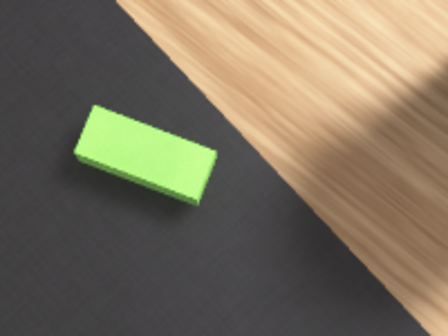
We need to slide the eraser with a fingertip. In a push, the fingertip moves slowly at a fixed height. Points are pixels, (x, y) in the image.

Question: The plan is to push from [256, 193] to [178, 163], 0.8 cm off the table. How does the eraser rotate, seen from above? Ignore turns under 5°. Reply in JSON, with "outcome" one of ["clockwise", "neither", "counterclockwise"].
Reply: {"outcome": "neither"}
